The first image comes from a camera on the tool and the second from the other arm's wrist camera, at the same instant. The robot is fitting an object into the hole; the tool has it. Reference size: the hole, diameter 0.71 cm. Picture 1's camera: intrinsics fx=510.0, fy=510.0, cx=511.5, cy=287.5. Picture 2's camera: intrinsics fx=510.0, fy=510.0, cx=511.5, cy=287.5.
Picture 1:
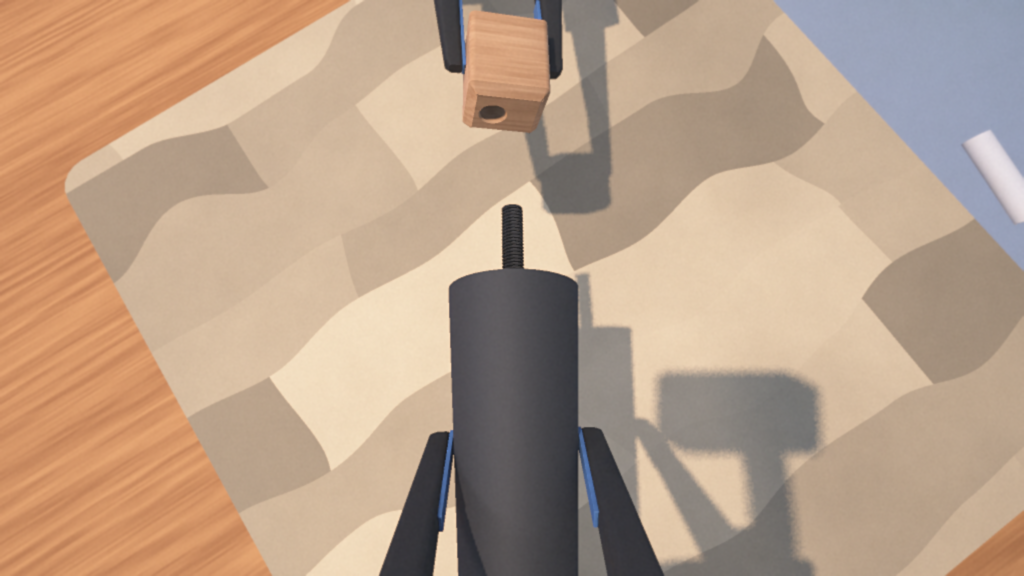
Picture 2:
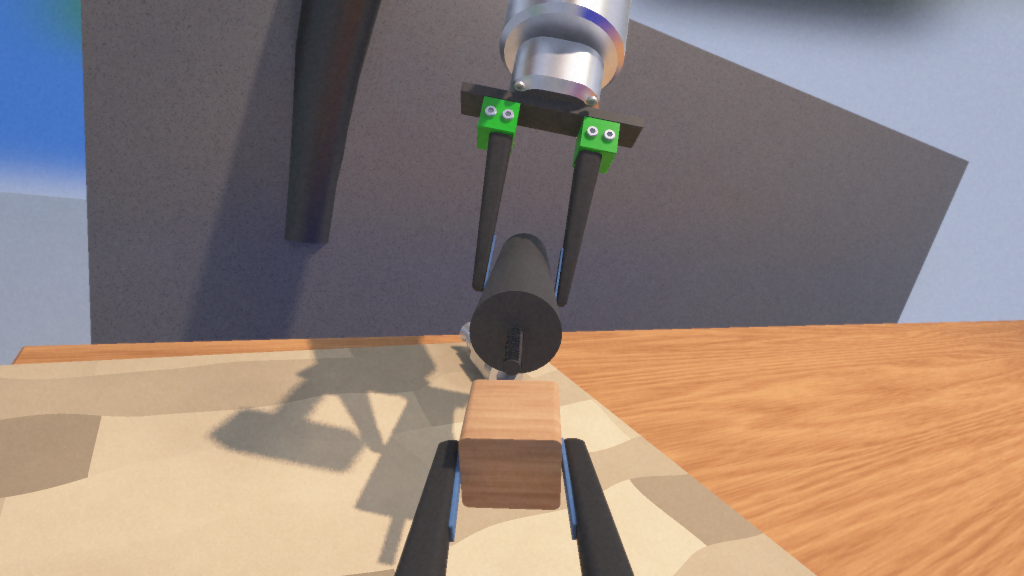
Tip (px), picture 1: (512, 208)
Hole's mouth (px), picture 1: (492, 114)
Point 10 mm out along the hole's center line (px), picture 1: (493, 145)
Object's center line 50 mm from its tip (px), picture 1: (515, 395)
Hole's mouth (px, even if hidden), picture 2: (528, 407)
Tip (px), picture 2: (511, 368)
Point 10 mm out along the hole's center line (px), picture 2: (529, 386)
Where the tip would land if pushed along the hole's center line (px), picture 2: (506, 419)
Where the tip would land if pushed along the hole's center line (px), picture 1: (510, 125)

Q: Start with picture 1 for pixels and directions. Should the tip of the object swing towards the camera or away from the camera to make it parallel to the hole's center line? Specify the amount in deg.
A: 0 deg

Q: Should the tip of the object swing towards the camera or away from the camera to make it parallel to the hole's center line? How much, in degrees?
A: 0 deg

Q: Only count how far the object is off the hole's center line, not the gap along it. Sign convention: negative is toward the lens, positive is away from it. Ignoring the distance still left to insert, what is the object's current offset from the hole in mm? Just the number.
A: 4.9

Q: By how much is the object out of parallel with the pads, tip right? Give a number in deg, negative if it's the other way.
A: 1

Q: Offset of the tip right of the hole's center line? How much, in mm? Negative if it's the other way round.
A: 4.9

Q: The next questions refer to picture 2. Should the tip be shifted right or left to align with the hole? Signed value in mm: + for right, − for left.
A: 5.5

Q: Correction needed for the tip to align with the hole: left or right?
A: Right
